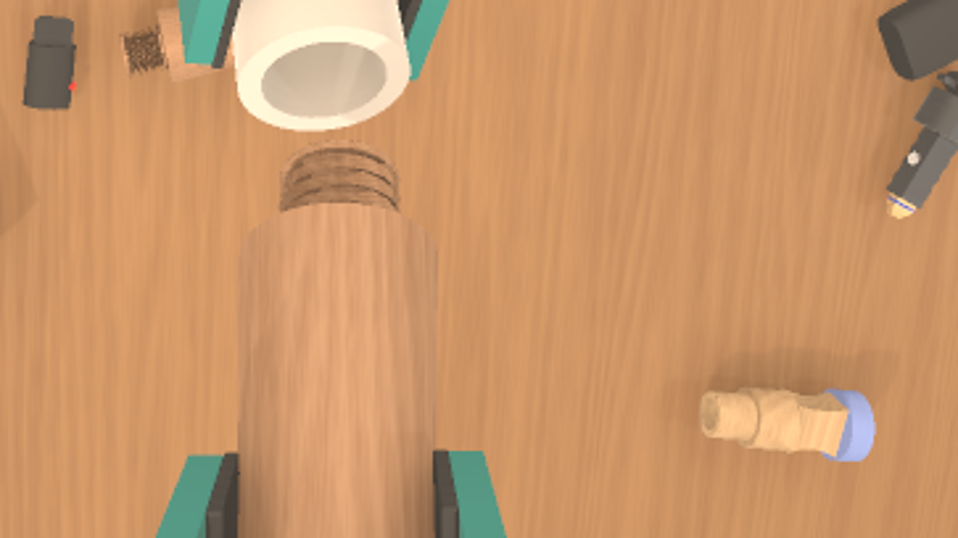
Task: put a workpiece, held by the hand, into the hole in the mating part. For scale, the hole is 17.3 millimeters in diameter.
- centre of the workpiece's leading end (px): (339, 172)
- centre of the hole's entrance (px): (324, 81)
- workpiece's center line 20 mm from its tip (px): (338, 304)
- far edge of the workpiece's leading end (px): (343, 203)
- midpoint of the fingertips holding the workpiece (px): (336, 511)
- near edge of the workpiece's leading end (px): (335, 139)
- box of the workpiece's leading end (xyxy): [285, 139, 393, 203]
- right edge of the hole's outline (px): (387, 71)
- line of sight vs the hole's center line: 54°
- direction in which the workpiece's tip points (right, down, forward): [-0.02, -0.74, 0.67]
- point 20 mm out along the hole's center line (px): (343, 207)
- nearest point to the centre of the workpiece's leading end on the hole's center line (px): (335, 152)
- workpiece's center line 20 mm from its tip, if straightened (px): (359, 307)
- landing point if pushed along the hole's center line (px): (329, 101)
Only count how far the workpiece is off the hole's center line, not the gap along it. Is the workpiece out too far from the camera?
Yes
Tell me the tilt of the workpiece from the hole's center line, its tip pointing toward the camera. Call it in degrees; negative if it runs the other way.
-4
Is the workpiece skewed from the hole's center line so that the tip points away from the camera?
yes
